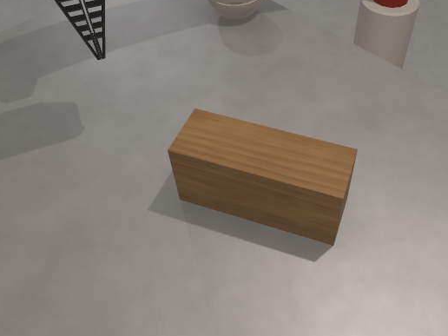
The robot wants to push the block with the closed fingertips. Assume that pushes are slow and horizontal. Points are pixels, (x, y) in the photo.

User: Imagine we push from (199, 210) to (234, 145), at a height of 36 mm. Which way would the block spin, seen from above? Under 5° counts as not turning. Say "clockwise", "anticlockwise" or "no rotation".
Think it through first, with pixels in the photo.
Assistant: In the photo, it goes mostly up.
The center of mass is at (263, 176).
The push's line passes left of the center of mass.
Pushing up, left of the center of mass, turns it clockwise.
Answer: clockwise
